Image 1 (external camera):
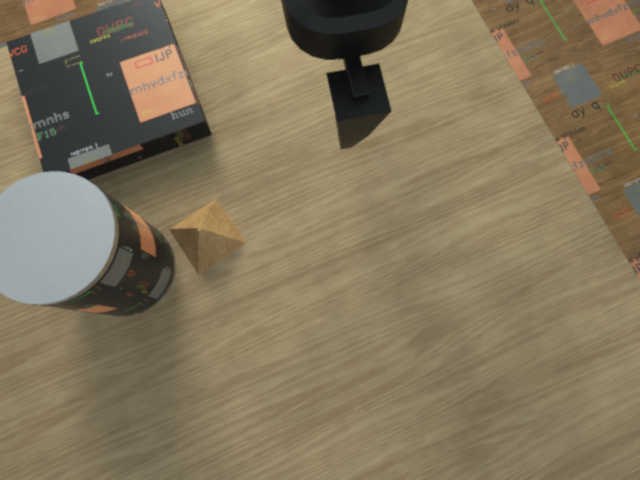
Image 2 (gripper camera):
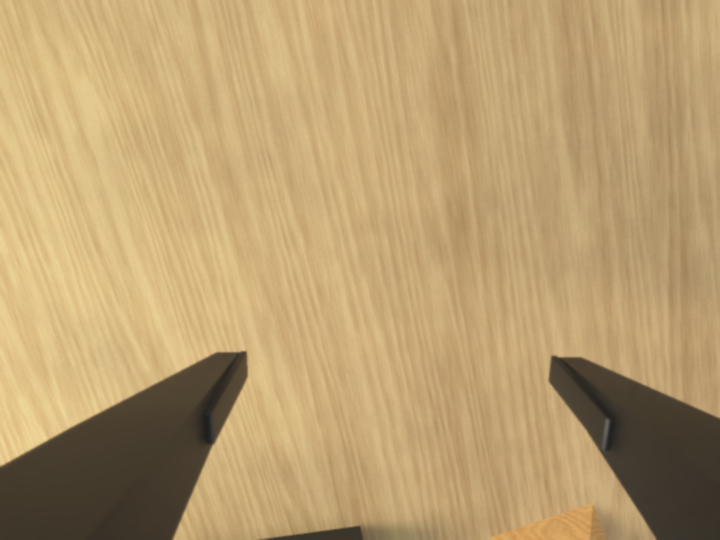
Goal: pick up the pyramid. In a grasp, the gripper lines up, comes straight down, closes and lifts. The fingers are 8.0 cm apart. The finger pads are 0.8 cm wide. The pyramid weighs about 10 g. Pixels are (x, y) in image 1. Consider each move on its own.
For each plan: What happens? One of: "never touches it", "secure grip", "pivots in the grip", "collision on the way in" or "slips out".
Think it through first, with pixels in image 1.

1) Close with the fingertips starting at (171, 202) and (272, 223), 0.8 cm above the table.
Way in: clear.
The fingers overlap it by 0.6 cm from their tips.
They meet a corner or a slope.
That's too steep for friction to hold.
Answer: slips out

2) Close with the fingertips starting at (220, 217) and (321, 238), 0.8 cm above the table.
Way in: a finger hits the pyramid at (207, 217).
Answer: collision on the way in
